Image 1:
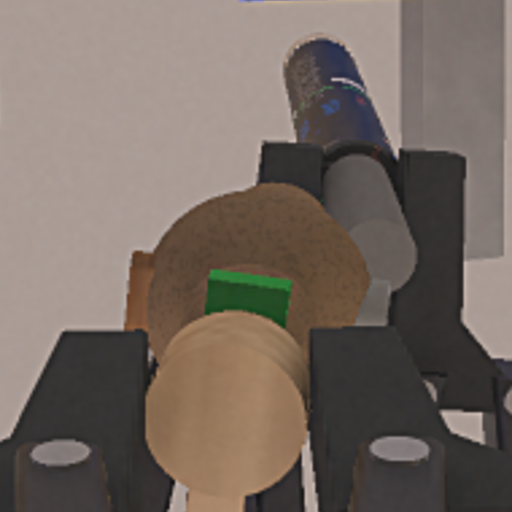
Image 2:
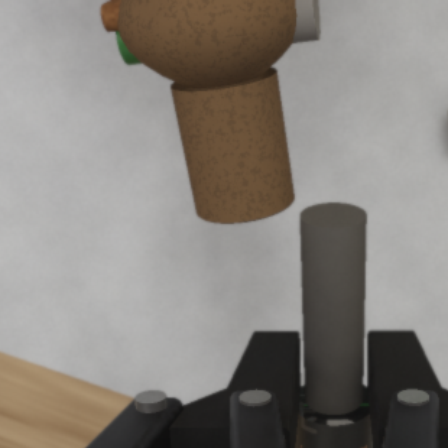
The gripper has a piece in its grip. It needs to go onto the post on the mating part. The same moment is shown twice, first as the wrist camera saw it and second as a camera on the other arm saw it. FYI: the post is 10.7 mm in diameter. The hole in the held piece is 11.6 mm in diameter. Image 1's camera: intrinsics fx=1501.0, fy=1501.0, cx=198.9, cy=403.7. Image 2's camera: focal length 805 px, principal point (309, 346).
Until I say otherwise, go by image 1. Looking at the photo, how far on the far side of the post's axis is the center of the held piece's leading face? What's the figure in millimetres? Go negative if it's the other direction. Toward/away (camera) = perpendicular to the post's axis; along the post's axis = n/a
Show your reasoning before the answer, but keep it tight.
Image 1: leading end at (274, 241), post at (377, 257)
Image 2: leading end at (245, 205), post at (333, 214)
Let g be the gap along the axis, d the offset away from image 1's camera, and s the offset to the right in image 1
s ≈ -13.0 mm
In image 1 it looks -6.3 mm out along the axis: 0.32 g + 0.94 d + 0.09 s = -6.3
In image 2 it looks 1.6 mm out along the axis: 0.93 g - 0.36 d + 0.11 s = 1.6
Solving: g = 1.0 mm, d = -5.8 mm
Answer: -5.8
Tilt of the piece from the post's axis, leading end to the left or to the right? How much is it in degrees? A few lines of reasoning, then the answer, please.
Leading end at (274, 241)
50 mm back along its center line: (239, 367)
If it were straight, that would be at (289, 384)
The difference has a component of 45.4 px to the left
At about 9.63 px/mm, that's 45.4 / 9.63 = 4.7 mm
Its rear end leans asin(4.7 / 50) = 5° that way, so its leading end points to the right
Answer: 5° right
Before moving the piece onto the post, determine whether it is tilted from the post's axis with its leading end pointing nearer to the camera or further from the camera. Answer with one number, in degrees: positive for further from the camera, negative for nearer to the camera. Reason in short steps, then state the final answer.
Leading end at (274, 241)
50 mm back along its center line: (239, 367)
If it were straight, that would be at (289, 384)
The difference has a component of 26.1 px nearer to the camera
At about 8.93 px/mm, that's 26.1 / 8.93 = 2.9 mm
Its rear end leans asin(2.9 / 50) = 3° that way, so its leading end points further from the camera
Answer: 3
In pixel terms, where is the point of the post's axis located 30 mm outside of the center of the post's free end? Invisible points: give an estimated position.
(401, 336)
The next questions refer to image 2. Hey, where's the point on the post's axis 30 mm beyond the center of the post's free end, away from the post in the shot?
(332, 14)
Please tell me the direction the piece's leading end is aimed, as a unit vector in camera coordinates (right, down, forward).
[0.13, 0.86, 0.49]
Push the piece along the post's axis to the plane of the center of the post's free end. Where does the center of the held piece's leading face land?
(246, 211)
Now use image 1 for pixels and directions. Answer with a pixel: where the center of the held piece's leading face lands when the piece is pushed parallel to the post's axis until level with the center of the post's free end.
(274, 238)
